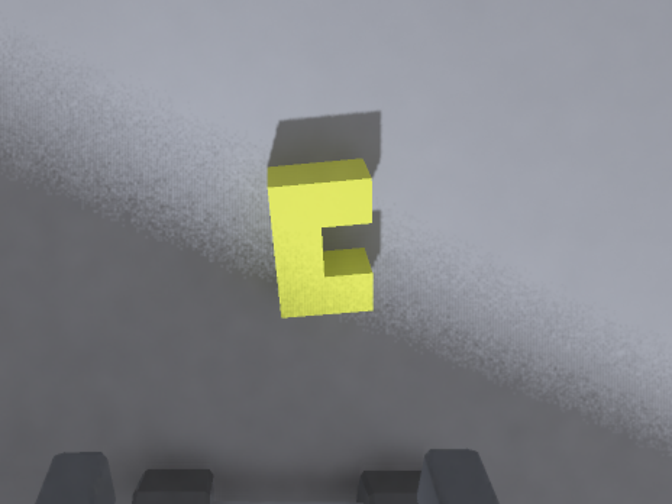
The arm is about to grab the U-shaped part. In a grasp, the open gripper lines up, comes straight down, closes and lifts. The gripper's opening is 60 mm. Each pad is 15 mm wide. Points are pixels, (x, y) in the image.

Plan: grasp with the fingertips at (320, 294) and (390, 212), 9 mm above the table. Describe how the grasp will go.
A finger hits the U-shaped part on the way in.
